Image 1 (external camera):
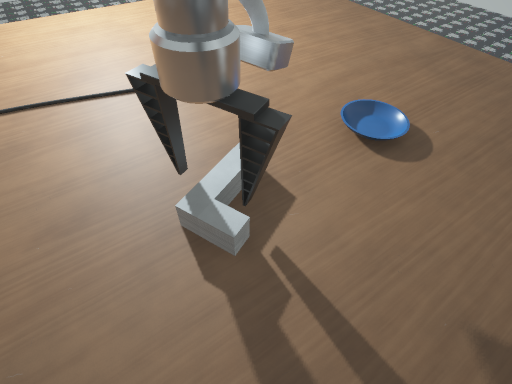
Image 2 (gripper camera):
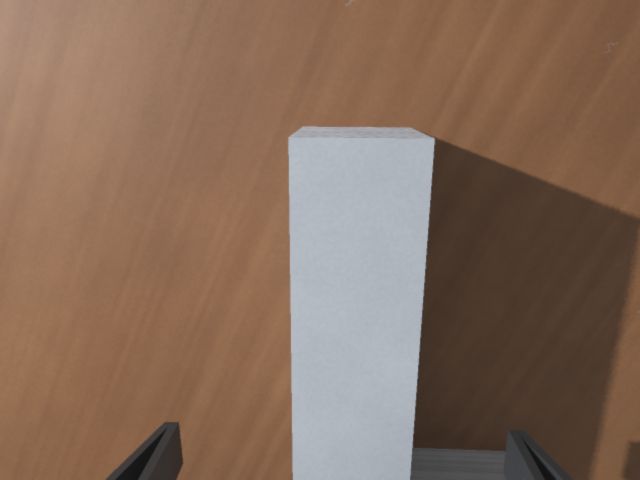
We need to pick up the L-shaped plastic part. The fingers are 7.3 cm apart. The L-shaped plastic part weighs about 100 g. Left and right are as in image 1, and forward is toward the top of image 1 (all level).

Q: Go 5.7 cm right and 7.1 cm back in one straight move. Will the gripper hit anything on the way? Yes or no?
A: Yes
